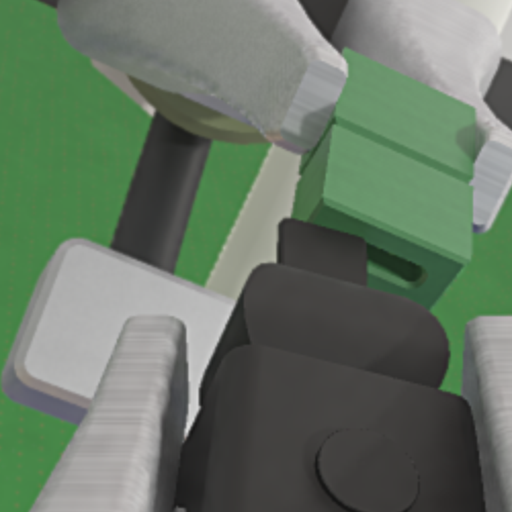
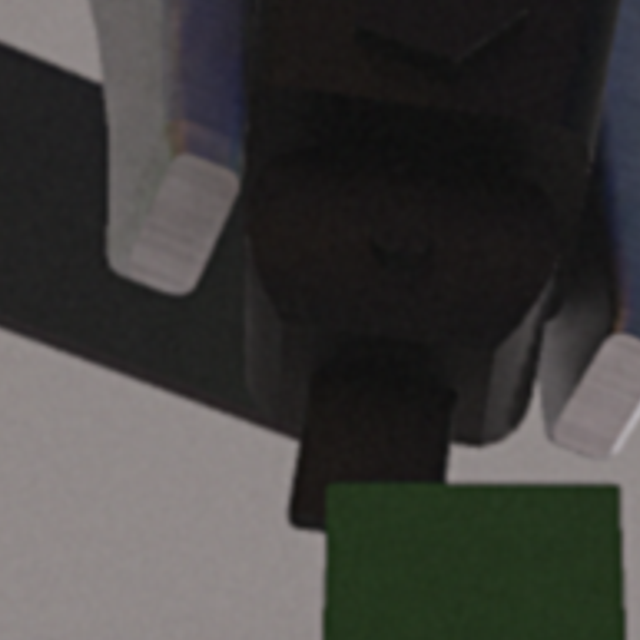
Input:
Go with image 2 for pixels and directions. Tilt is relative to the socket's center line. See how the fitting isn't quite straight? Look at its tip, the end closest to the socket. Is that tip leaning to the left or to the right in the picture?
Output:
Left
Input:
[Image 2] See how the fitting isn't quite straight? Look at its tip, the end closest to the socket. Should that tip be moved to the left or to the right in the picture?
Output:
Right
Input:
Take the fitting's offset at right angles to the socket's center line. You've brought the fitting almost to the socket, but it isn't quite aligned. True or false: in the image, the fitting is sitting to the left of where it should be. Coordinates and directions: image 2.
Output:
True
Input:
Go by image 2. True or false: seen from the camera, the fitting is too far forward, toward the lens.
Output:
False
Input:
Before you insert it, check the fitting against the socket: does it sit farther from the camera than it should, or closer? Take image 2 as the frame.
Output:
Farther
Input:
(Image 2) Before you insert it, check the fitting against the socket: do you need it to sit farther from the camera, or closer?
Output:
Closer
